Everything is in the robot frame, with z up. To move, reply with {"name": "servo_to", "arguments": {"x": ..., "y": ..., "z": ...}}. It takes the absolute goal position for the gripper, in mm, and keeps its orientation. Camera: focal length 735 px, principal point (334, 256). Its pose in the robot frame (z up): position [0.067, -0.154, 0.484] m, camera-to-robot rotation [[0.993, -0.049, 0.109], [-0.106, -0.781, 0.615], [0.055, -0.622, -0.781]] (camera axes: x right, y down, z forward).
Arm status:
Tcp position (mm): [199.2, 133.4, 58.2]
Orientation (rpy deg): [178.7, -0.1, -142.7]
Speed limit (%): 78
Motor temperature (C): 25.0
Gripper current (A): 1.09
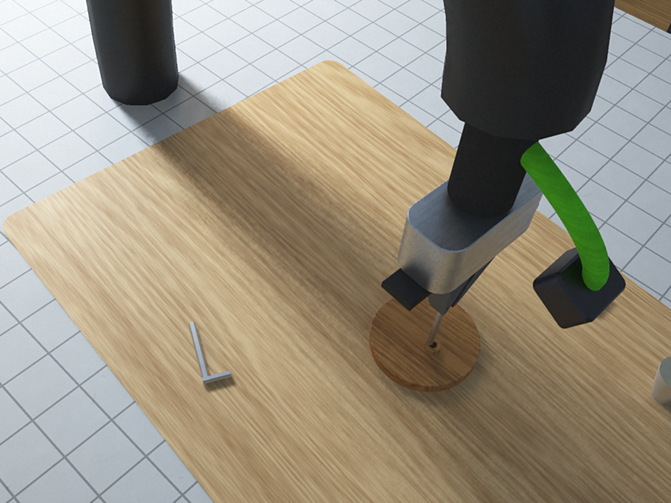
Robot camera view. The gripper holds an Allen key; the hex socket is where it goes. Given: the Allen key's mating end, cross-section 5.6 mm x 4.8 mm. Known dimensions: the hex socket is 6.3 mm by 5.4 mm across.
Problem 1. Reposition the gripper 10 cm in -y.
{"name": "servo_to", "arguments": {"x": 199.2, "y": 33.4, "z": 58.2}}

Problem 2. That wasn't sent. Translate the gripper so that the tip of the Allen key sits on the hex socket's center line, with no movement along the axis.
{"name": "servo_to", "arguments": {"x": 202.2, "y": 132.6, "z": 58.2}}
